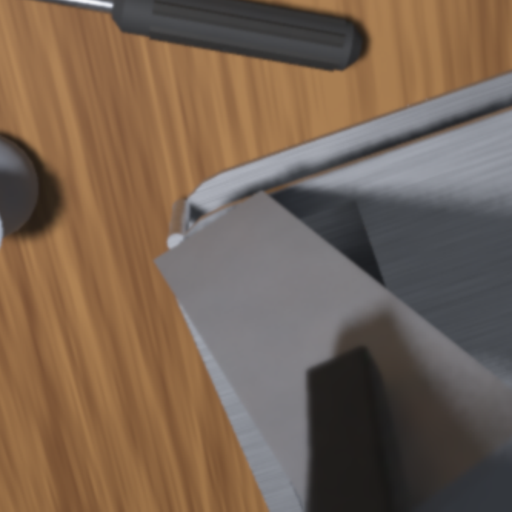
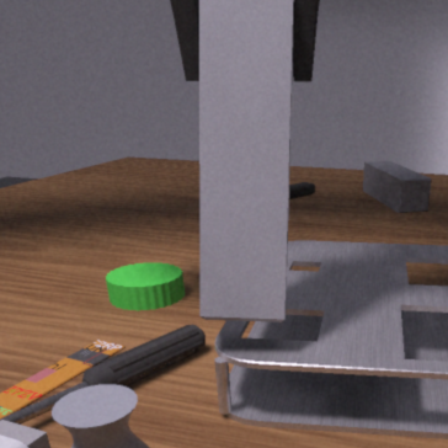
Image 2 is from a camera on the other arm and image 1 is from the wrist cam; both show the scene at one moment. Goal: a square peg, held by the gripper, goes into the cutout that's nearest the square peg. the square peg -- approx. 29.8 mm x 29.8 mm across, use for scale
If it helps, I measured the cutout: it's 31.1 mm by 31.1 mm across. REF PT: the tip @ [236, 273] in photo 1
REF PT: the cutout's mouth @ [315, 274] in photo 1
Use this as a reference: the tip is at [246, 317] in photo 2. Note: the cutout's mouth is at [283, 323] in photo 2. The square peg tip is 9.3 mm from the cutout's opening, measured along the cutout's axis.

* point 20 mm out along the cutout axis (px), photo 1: [323, 315]
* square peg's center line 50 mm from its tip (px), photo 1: [316, 366]
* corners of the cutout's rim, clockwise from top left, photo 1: [235, 240], [355, 200], [392, 306], [276, 344]
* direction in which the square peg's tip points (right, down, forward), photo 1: [-0.29, -0.21, 0.93]
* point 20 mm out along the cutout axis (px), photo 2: [282, 276]
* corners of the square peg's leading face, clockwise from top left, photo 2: [204, 319], [214, 312], [282, 315], [281, 322]
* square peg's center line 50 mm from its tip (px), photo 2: [247, 179]
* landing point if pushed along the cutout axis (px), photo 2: [247, 339]
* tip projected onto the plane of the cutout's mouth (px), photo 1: [235, 255]
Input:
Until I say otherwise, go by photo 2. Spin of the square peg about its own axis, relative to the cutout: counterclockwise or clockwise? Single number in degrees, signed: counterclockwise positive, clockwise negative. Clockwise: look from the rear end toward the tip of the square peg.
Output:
+8
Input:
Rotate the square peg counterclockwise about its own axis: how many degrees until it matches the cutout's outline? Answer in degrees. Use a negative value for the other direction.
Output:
-8
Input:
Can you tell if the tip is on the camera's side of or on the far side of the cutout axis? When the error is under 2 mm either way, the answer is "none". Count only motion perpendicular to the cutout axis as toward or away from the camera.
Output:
camera's side
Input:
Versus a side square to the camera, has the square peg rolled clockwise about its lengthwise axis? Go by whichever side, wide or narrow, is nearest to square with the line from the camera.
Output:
yes
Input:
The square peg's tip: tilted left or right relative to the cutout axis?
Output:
left
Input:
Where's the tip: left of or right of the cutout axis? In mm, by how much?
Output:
left, 14.7 mm
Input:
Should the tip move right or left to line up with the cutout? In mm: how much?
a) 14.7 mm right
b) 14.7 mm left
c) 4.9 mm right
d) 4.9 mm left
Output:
a
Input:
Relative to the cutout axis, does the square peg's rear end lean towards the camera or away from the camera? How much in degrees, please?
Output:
away, 18°
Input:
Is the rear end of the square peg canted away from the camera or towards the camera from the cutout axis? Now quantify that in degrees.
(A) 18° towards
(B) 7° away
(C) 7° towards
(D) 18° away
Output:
D
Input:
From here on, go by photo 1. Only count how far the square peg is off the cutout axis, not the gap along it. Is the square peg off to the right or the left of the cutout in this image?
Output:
The left
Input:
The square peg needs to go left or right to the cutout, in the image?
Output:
Right
